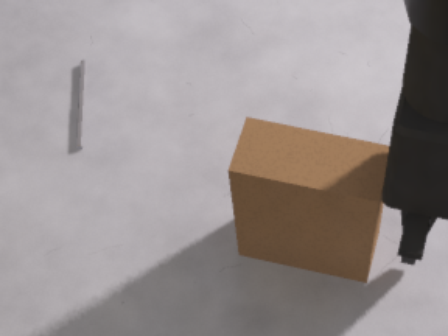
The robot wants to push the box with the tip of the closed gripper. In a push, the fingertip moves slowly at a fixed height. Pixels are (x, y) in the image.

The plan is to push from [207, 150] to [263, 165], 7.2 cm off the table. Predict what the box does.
It slides along with almost no turn.
